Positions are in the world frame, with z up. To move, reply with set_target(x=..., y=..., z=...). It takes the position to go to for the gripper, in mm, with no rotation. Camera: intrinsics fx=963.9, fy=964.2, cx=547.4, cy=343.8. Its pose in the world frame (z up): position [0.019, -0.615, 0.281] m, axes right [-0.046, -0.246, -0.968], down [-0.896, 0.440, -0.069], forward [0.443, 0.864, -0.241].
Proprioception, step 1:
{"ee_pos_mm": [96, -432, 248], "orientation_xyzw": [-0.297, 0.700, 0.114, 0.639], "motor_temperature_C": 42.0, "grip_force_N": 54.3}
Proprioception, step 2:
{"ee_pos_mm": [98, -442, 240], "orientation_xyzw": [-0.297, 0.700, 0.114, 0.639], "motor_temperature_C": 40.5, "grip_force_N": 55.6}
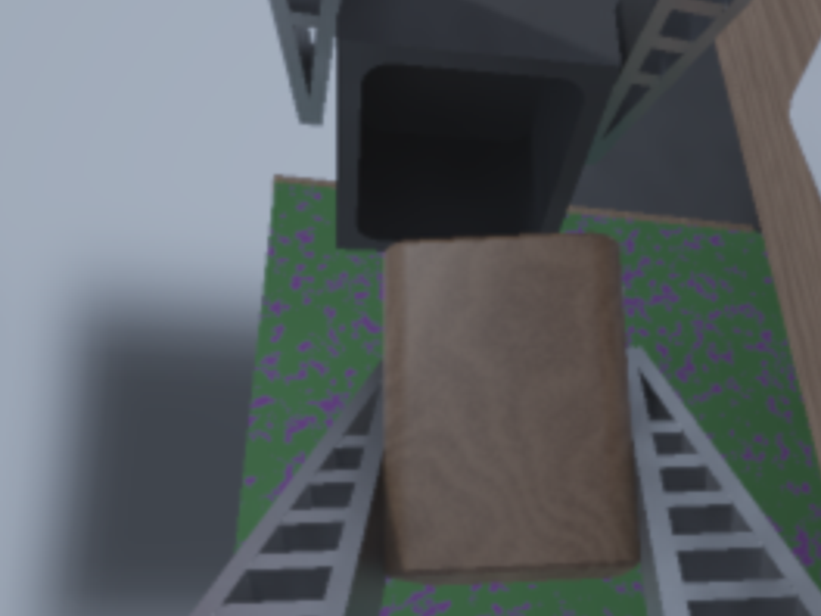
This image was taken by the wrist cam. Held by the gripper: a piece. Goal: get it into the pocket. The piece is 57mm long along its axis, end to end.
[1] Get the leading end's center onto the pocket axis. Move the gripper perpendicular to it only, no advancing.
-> set_target(x=98, y=-441, z=249)
